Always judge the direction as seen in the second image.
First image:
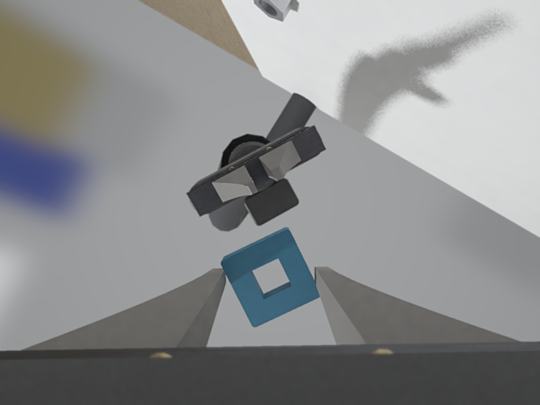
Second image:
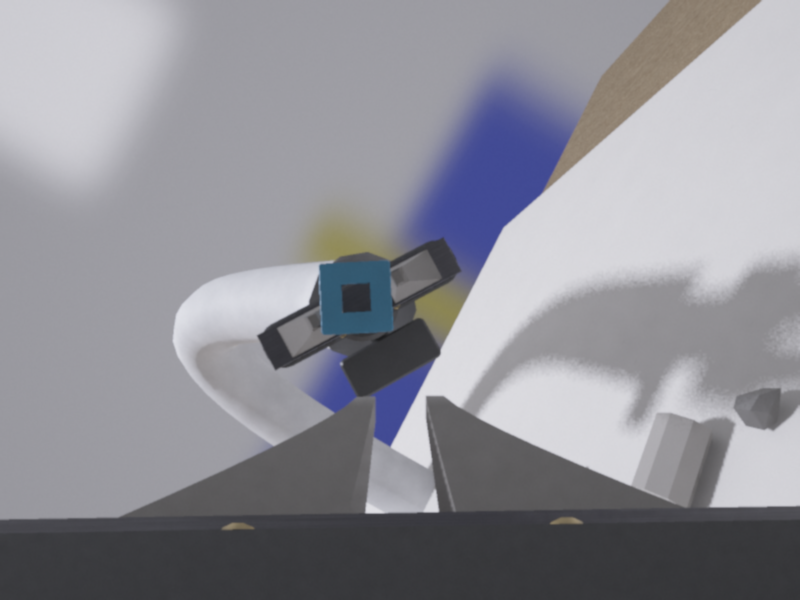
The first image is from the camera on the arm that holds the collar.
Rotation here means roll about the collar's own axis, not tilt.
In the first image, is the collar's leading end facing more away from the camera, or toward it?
away
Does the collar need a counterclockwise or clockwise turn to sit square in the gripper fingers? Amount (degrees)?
counterclockwise, 25.0 degrees
